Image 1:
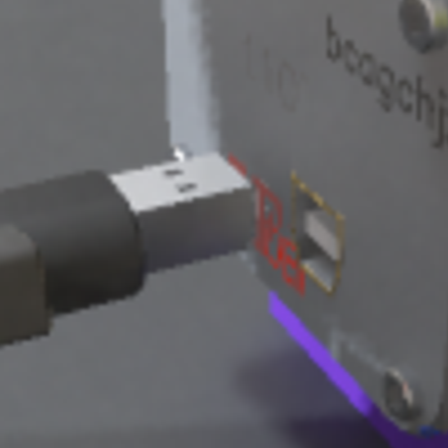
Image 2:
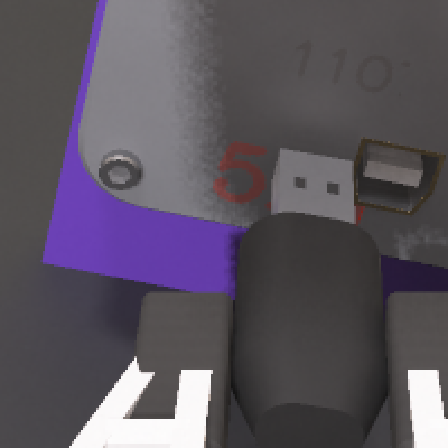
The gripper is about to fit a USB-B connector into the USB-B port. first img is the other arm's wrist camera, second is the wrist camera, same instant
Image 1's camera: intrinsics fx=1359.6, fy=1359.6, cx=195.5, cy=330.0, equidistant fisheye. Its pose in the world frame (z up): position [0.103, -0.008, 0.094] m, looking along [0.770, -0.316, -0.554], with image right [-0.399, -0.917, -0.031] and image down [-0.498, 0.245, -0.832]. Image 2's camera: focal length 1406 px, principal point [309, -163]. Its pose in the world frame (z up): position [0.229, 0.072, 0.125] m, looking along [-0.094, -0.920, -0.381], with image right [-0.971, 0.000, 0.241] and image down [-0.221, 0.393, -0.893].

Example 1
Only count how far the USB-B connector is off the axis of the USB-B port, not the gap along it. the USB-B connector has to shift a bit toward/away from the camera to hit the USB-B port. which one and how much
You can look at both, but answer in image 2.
away, 3 mm

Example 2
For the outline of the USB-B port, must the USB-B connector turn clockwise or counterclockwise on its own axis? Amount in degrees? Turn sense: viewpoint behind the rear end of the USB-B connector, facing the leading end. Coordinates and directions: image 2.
clockwise, 2 deg
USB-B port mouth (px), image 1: [315, 239]
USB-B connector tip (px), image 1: [237, 202]
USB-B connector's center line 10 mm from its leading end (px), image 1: [139, 225]
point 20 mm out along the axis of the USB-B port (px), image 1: [107, 291]
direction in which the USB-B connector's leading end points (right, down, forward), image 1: [0.92, -0.24, 0.32]
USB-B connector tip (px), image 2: [309, 180]
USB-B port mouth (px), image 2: [393, 178]
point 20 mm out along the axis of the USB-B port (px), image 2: [404, 302]
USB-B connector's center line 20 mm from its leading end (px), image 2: [309, 307]
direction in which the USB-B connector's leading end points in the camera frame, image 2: [0.00, -0.39, 0.92]
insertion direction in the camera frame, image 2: [0.00, -0.39, 0.92]
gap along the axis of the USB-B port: 3 mm
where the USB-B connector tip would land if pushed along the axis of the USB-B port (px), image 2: [309, 162]
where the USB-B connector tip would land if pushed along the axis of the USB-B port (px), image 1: [268, 195]
